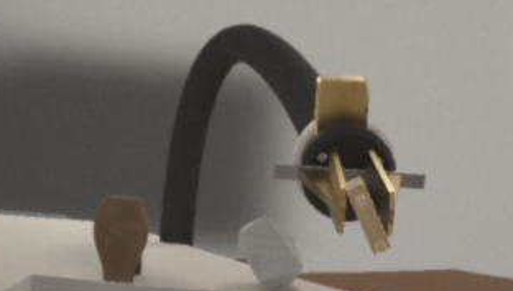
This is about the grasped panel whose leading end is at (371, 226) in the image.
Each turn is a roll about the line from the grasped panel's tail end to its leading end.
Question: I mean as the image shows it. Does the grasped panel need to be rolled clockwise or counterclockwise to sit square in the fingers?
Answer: clockwise
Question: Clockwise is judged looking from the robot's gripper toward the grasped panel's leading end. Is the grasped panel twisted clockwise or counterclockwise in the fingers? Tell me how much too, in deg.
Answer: clockwise, 27 deg
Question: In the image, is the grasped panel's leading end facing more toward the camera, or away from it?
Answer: toward
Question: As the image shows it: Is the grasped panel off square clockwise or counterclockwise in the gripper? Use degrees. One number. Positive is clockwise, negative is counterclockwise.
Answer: -27
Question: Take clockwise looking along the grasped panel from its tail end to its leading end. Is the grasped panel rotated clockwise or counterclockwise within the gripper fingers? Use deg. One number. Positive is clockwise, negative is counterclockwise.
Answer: 27
